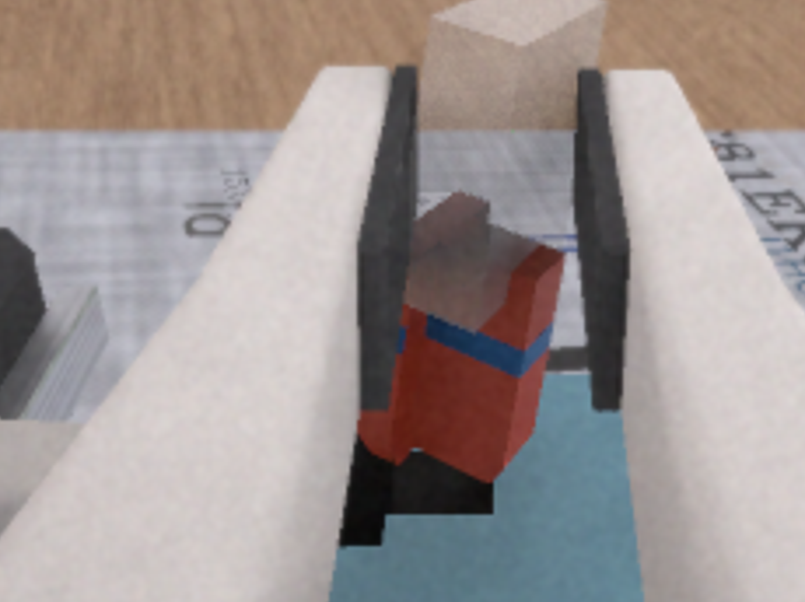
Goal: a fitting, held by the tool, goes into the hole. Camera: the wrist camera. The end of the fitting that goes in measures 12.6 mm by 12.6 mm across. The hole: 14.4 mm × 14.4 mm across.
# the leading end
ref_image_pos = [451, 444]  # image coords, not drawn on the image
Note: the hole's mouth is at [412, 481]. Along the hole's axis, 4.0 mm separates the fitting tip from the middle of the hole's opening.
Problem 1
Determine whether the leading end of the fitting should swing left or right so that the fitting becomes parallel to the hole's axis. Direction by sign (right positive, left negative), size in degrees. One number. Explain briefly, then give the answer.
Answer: Leading end at [451, 444]
30 mm back along its center line: [504, 131]
If it were straight, that would be at [454, 135]
The difference has a component of 49.7 px right
At about 12.13 px/mm, that's 49.7 / 12.13 = 4.1 mm
Its rear end leans asin(4.1 / 30) = 8° that way, so its leading end points left
Answer: 8

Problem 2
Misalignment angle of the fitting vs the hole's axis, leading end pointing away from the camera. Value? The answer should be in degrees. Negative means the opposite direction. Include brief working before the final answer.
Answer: If it were straight, the fitting would be seen about 50° from end-on
It's seen about 53° from end-on
Its rear end leans 53 - 50 = 3° farther from the camera, so its leading end points closer to the camera
Answer: -3

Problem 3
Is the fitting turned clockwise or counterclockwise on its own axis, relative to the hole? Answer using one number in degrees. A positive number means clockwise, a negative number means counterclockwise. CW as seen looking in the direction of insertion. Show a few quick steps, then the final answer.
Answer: Across its leading end, its midline runs from [402, 420] to [502, 468]
Matched to the hole, that would run from [393, 437] to [509, 450]
So it's rolled about 28° clockwise
Answer: 28
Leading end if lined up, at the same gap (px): [412, 444]
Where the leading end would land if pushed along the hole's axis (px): [451, 481]
